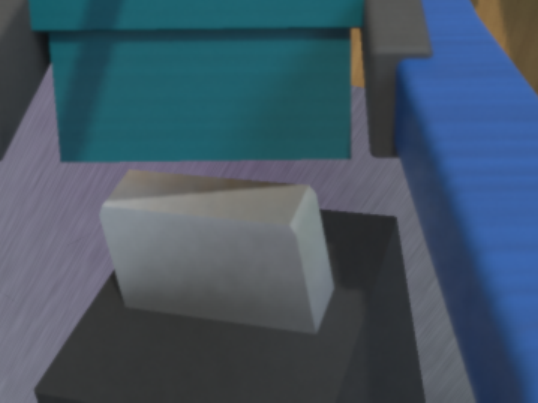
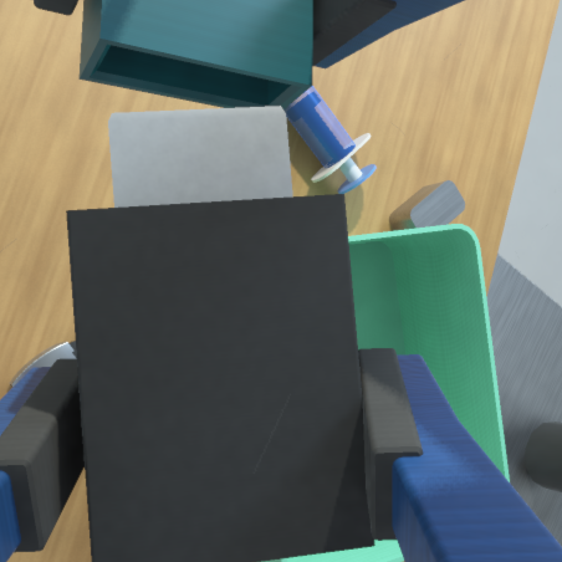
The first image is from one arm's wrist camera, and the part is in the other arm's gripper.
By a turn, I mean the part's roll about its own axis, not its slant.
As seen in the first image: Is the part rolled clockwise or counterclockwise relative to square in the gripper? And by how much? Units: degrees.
9° counterclockwise
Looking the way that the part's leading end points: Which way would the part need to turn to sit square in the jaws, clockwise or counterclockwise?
counterclockwise
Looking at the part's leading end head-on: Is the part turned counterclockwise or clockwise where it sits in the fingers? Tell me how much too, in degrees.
9° counterclockwise
